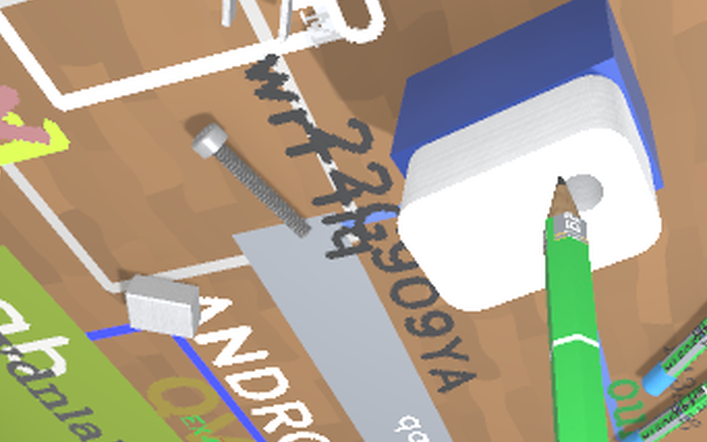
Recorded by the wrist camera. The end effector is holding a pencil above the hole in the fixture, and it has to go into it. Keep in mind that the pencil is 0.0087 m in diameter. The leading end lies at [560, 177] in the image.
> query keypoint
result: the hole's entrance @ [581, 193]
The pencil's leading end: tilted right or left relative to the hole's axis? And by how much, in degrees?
1.0° left

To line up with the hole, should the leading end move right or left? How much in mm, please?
4.2 mm right

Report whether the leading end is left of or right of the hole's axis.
left

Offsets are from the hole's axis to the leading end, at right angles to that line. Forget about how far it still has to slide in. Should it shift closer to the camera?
No

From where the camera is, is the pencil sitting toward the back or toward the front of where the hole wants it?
front

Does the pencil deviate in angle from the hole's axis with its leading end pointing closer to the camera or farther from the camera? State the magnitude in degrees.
10.3° closer

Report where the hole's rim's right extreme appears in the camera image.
[603, 191]

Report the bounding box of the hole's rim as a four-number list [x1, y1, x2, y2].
[559, 173, 603, 211]

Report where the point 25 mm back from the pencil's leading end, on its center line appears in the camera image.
[567, 275]

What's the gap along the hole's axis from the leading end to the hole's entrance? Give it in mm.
8.8 mm

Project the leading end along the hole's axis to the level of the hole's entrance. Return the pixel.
[559, 153]

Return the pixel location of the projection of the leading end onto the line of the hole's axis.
[583, 217]

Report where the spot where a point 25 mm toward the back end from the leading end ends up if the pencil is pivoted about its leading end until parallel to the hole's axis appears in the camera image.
[564, 256]
